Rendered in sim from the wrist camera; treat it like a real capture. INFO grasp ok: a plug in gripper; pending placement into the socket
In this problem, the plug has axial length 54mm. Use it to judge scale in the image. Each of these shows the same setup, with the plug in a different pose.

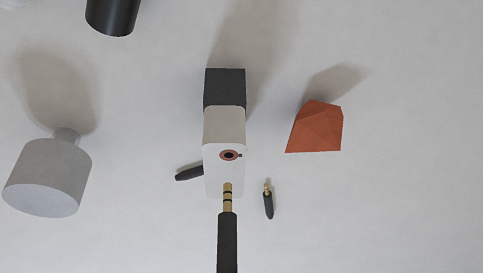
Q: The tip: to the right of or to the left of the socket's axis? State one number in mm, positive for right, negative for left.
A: -0.3
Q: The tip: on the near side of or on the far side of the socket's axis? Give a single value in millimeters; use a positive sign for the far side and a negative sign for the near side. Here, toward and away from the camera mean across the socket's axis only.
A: -3.0
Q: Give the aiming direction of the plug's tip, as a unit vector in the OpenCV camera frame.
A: [-0.02, -0.77, 0.64]

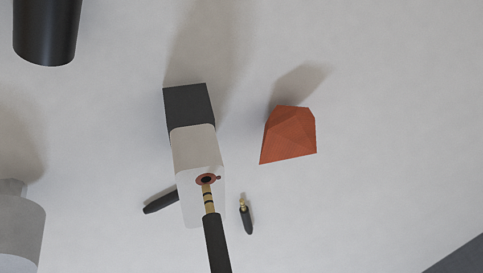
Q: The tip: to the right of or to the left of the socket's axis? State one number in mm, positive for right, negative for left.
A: -0.6
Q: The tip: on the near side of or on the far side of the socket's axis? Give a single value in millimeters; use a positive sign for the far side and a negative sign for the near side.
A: 2.6
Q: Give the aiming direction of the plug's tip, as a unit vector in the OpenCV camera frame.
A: [-0.22, -0.76, 0.61]
